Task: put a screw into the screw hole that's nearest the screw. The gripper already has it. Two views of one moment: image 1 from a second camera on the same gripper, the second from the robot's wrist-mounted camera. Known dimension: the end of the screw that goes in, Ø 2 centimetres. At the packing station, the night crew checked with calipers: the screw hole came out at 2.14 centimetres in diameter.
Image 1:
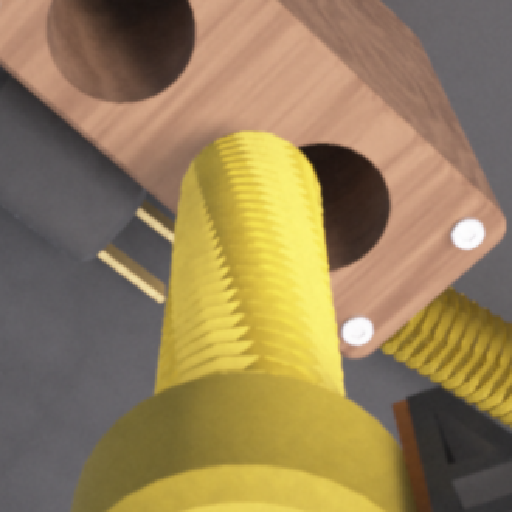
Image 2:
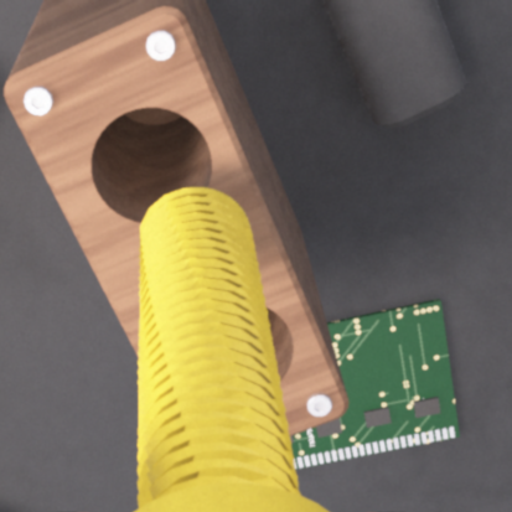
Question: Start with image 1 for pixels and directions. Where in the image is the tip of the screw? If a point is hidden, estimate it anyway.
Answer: (249, 194)
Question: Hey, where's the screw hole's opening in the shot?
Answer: (319, 209)
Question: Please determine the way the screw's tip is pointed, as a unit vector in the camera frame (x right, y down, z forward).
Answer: [0.05, -0.39, 0.92]
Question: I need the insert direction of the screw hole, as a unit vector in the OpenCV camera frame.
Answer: [0.01, -0.45, 0.89]
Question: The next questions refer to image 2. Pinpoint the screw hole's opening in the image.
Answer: (151, 167)
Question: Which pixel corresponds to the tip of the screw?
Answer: (195, 236)
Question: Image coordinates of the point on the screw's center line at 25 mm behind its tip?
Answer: (202, 309)
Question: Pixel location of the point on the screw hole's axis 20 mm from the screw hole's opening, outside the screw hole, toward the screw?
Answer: (150, 207)
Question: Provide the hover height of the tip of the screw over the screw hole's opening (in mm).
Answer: 8.1
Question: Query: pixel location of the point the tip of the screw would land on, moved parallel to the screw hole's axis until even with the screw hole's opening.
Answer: (194, 219)
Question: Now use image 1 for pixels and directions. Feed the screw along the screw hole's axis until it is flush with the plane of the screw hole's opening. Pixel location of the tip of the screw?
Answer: (247, 172)
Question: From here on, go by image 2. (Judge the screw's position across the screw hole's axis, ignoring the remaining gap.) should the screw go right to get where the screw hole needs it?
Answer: no
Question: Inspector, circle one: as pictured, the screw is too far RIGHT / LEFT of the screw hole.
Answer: Right
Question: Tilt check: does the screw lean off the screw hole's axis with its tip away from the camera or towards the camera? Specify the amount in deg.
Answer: 5 degrees towards
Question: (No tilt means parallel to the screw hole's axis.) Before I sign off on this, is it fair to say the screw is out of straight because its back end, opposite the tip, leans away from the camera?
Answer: Yes
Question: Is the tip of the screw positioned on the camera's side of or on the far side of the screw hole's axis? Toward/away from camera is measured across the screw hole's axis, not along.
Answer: Far side
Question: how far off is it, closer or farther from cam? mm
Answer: farther, 10.0 mm
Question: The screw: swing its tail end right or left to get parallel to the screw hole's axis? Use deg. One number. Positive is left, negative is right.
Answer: 1
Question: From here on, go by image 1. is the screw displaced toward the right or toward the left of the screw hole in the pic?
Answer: toward the left
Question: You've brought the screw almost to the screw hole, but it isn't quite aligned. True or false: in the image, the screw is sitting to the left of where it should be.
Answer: True
